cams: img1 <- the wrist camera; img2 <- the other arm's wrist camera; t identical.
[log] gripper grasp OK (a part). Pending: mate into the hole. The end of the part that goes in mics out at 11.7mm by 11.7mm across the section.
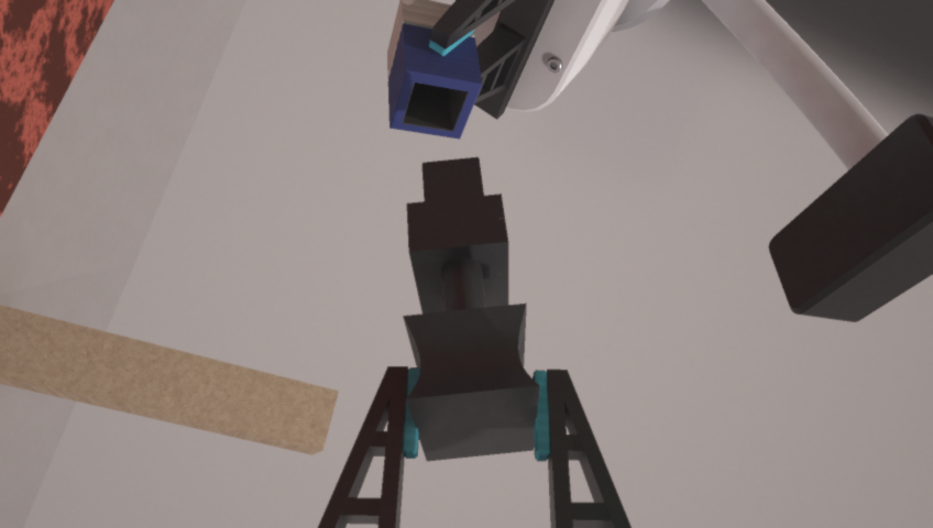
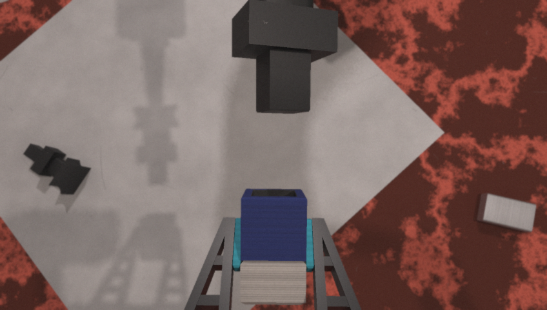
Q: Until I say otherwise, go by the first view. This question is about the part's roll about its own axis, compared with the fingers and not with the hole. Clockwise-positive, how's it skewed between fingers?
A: -3°
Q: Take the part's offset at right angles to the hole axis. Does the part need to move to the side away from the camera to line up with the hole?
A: Yes
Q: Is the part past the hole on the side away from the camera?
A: No
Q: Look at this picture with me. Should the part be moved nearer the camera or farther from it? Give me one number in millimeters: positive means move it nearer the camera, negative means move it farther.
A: -1.3 mm
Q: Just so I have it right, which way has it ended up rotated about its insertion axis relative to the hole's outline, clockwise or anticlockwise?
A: Anticlockwise
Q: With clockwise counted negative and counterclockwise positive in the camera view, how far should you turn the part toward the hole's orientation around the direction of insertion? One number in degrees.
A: -20°
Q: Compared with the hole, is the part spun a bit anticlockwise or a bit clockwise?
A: anticlockwise
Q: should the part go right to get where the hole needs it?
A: no
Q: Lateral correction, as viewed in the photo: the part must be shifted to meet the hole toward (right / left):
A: Left
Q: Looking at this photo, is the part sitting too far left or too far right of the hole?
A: It's sitting too far right.
